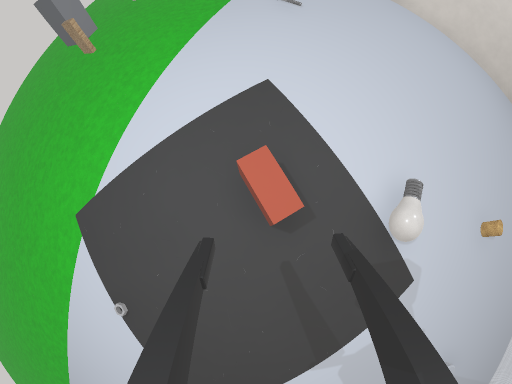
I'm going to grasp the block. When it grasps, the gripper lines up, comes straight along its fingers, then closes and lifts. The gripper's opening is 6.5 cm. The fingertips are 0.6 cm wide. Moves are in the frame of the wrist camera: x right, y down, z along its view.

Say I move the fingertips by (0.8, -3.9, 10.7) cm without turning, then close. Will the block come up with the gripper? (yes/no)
yes

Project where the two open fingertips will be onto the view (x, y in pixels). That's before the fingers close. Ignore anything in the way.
(241, 181) and (303, 180)

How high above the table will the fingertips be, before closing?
1.9 cm
